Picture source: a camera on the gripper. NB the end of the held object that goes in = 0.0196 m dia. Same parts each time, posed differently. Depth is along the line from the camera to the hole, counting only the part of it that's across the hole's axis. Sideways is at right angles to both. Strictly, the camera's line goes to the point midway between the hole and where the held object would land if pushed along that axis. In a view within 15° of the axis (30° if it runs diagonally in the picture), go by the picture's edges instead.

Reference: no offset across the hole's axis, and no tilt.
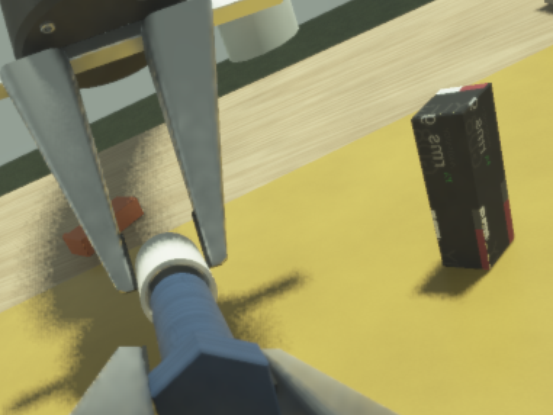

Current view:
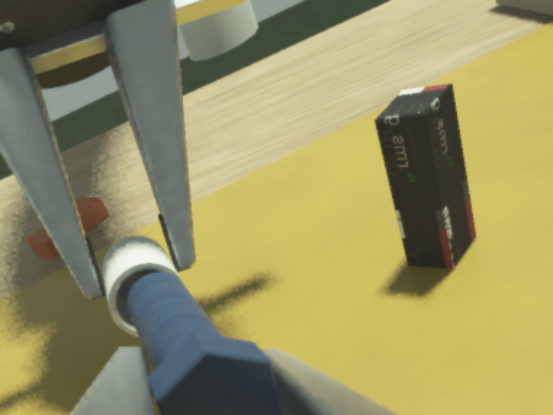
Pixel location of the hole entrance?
x=147, y=301

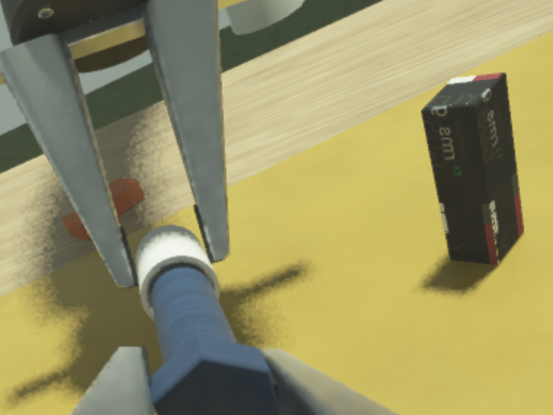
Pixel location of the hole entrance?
x=180, y=293

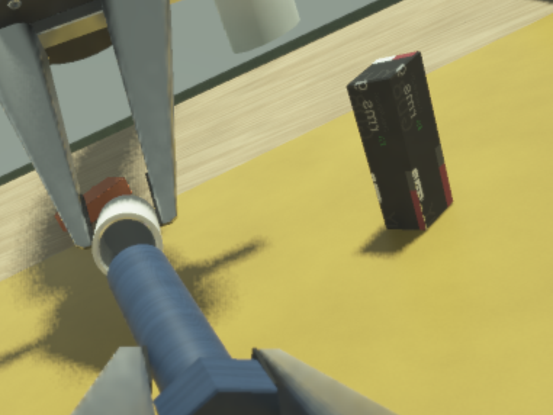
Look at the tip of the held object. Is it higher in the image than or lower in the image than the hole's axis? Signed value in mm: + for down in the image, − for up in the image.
-1.1
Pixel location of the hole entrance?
x=127, y=248

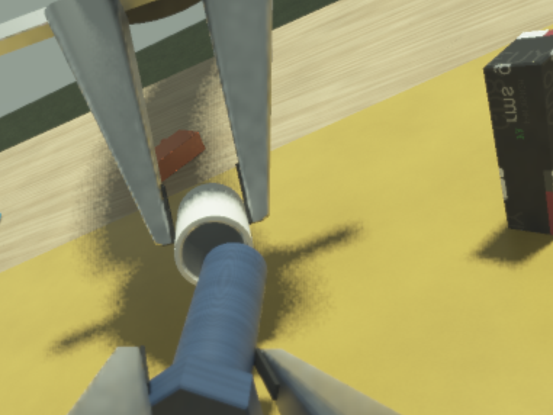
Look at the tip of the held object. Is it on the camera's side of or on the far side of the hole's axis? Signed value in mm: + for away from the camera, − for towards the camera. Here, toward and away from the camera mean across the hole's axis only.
+1.4
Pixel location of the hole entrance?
x=213, y=253

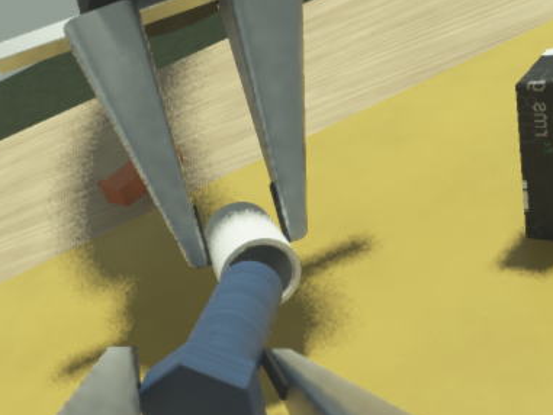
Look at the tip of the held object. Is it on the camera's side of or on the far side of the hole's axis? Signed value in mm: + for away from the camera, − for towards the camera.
+0.7
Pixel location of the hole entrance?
x=260, y=276

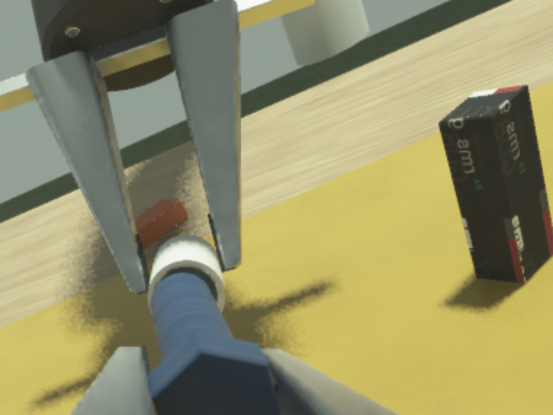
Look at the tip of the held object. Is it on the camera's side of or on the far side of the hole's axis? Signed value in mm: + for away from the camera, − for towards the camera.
-0.5
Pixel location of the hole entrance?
x=186, y=297

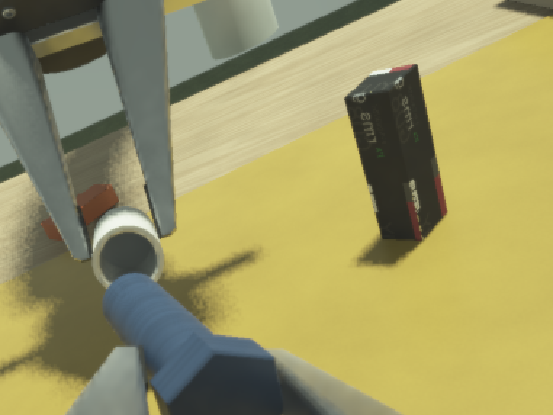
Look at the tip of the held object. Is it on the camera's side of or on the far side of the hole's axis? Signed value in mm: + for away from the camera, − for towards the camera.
+6.0
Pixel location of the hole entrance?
x=128, y=261
